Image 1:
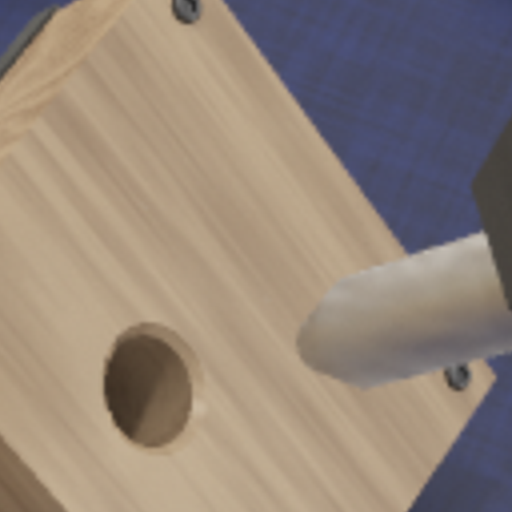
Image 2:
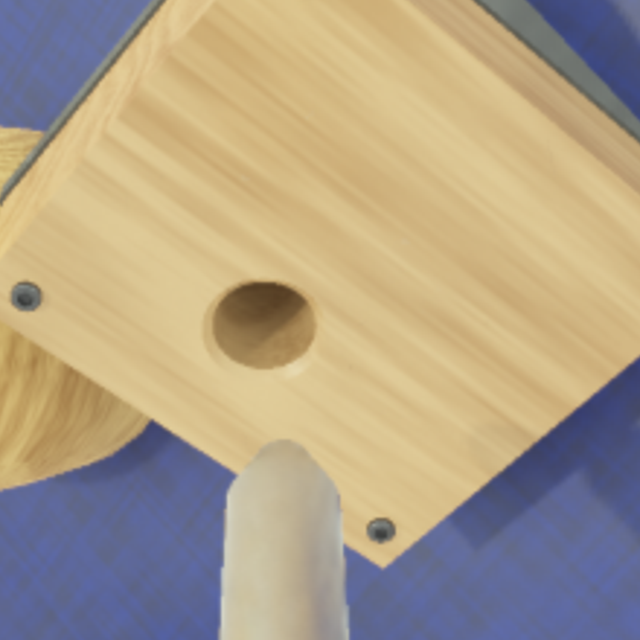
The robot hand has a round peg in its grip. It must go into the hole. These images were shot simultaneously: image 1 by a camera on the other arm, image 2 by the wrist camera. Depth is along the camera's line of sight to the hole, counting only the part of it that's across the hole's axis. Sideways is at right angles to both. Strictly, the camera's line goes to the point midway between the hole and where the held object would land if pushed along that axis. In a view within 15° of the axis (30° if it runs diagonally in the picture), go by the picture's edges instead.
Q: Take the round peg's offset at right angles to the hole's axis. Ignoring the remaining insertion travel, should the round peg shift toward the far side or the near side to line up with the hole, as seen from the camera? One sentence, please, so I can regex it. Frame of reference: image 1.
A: It should shift toward the near side.
